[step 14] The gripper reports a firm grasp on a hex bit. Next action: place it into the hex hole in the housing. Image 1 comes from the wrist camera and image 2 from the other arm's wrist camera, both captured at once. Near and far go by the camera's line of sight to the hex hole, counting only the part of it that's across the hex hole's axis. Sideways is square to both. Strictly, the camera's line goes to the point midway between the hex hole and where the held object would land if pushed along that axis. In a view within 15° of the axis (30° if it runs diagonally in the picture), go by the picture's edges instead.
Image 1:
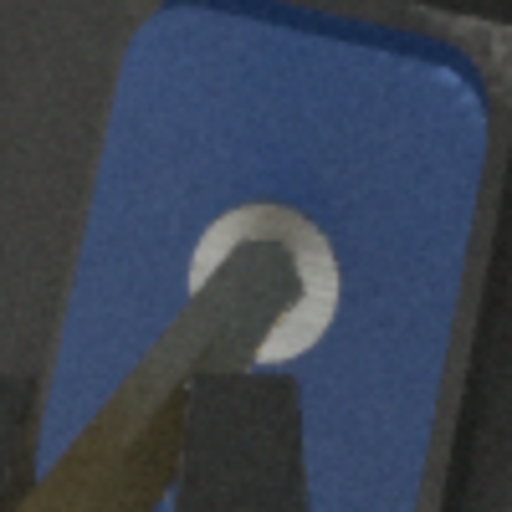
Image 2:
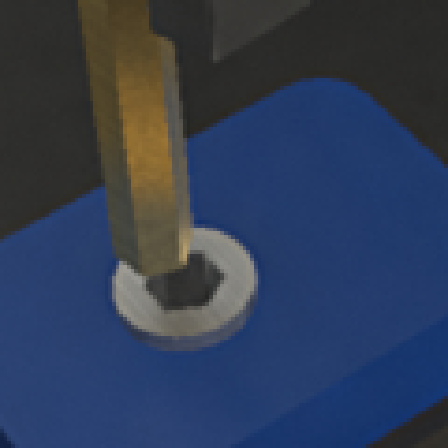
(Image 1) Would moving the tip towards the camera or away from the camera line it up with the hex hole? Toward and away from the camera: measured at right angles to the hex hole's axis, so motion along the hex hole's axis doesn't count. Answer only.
away
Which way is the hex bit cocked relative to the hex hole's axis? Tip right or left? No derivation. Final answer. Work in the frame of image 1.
right
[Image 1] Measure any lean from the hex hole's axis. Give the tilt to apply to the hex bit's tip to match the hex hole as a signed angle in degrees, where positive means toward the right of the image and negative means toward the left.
-5°
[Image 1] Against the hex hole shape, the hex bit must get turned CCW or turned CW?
CW
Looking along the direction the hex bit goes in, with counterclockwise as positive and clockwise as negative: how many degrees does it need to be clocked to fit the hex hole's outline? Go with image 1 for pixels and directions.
-11°
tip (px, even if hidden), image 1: [261, 278]
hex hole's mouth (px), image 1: [263, 283]
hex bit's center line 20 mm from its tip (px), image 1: [207, 352]
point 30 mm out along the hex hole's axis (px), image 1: [214, 410]
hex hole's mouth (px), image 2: [184, 280]
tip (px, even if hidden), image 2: [154, 248]
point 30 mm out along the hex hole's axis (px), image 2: [147, 58]
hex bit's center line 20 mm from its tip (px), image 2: [137, 111]
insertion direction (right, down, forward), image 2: [0.10, 0.78, 0.62]
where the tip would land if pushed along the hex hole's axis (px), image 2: [162, 292]
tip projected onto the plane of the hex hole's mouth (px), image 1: [270, 255]
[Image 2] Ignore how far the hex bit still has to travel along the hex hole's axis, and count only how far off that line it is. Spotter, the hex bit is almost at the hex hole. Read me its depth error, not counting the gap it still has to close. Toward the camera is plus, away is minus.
+1.0 mm
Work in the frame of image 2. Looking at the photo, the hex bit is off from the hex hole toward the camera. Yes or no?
Yes
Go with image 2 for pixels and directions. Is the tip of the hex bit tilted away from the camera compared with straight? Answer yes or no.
yes
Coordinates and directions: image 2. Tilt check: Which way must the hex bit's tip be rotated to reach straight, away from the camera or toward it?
The tip must be rotated 5° toward the camera.
